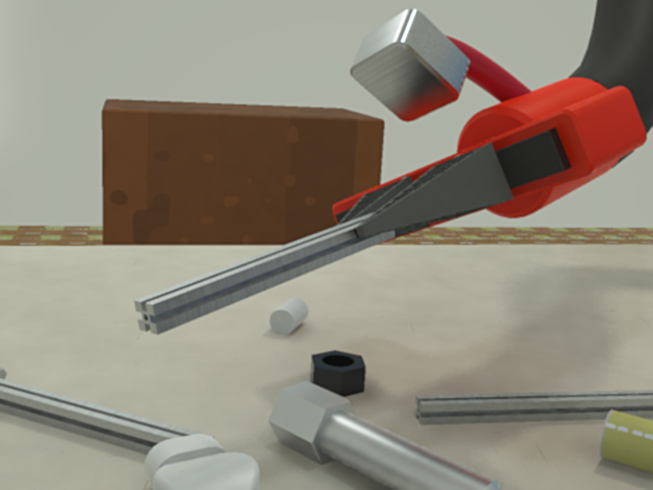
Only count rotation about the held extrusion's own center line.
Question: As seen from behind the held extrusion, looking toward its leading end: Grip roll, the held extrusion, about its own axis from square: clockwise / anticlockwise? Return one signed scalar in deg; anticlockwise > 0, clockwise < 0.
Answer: 19
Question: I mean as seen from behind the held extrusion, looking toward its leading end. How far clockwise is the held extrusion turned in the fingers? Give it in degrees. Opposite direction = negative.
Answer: -19
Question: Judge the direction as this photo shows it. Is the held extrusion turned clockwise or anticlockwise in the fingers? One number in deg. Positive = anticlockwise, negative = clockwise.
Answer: -19
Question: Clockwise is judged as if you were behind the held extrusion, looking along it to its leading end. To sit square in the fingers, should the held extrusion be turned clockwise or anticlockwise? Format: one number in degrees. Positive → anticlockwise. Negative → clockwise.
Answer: -19
